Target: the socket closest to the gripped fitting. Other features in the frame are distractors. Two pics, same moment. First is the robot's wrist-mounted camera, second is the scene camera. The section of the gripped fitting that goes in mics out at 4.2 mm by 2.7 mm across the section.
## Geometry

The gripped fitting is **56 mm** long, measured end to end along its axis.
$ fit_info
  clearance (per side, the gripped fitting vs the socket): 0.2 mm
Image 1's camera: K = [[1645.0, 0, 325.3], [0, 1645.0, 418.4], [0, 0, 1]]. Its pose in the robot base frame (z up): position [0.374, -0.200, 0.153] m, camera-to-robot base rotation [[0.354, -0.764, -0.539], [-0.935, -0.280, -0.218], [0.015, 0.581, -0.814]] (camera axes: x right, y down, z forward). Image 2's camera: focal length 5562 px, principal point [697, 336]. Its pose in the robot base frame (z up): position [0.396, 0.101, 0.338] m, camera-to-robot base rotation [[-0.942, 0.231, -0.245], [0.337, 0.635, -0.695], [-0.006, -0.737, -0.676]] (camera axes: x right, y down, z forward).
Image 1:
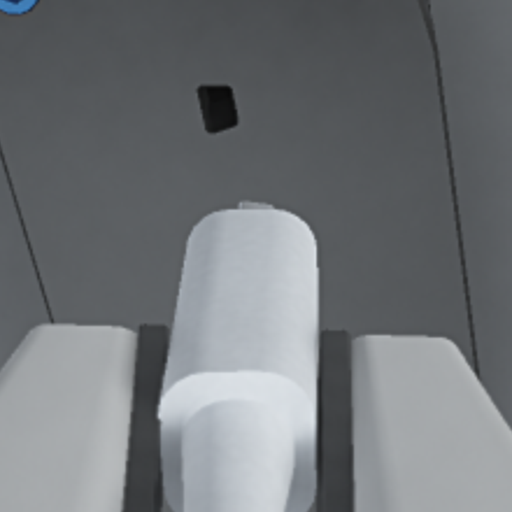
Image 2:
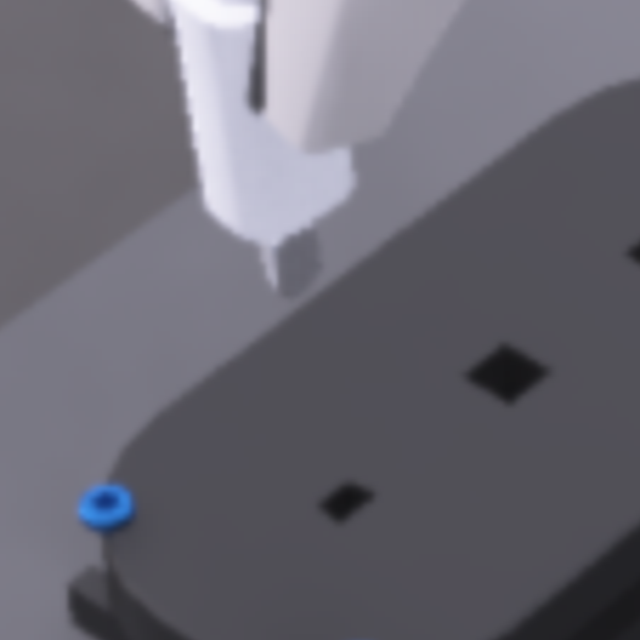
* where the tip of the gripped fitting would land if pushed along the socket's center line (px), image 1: [263, 99]
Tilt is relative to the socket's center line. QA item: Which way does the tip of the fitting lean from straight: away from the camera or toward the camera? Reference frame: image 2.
The tip leans 3° away from the camera.
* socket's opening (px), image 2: [345, 501]
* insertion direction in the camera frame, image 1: [-0.02, -0.58, 0.81]
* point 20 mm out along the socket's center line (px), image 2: [333, 317]
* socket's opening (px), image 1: [218, 108]
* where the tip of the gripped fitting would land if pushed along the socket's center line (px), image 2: [309, 480]
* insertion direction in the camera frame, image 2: [0.01, 0.74, 0.68]
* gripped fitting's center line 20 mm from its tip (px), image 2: [266, 107]
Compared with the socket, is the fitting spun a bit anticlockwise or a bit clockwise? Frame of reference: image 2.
clockwise
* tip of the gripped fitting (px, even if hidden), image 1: [258, 215]
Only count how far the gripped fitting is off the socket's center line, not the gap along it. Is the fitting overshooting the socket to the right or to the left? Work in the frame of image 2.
left
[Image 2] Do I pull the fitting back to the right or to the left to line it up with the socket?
right
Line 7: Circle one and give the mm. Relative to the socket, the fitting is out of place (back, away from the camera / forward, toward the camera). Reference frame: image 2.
Back, away from the camera, 2.7 mm
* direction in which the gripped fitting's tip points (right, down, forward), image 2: [0.06, 0.69, 0.72]
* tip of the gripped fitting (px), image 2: [295, 290]
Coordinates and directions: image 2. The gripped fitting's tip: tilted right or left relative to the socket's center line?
right
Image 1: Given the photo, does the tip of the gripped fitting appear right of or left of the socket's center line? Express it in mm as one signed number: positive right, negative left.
3.8
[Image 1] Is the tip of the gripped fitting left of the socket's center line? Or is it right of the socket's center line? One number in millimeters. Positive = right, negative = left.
3.8
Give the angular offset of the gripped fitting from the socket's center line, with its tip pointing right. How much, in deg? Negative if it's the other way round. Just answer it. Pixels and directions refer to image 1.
1
